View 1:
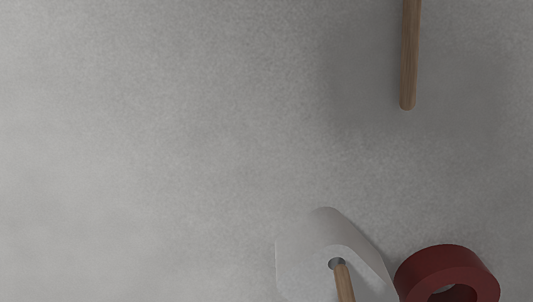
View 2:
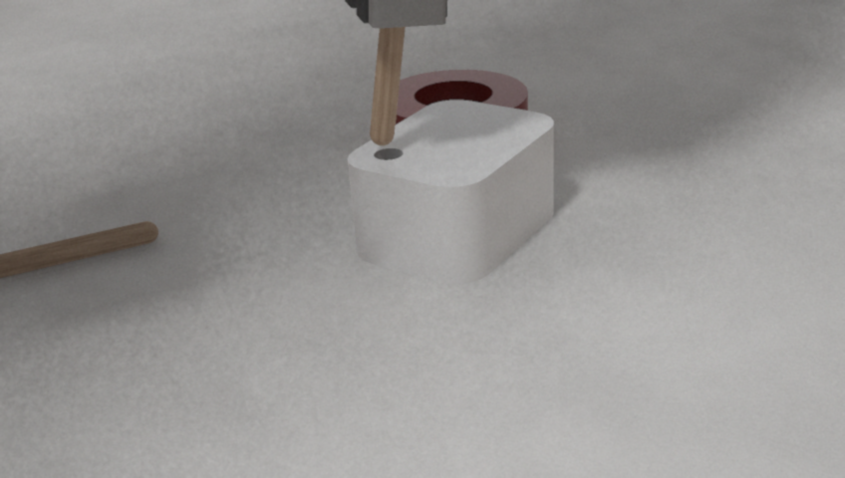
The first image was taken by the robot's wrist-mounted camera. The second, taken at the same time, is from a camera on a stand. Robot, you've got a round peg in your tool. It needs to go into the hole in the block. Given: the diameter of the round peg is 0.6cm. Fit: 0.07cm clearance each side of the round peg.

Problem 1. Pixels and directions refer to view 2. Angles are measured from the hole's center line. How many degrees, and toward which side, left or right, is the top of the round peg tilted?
10 degrees, right

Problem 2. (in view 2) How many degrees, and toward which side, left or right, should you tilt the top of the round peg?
10 degrees, left

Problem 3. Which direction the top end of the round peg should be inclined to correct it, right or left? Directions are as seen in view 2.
It should be inclined to the left.

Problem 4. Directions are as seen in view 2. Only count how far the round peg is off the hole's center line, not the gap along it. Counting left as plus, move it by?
-1.7 mm

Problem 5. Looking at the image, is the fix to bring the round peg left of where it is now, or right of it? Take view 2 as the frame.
The fix is to bring it right.

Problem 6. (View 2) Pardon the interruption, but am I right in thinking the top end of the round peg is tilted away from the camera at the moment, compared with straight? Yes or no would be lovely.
Yes
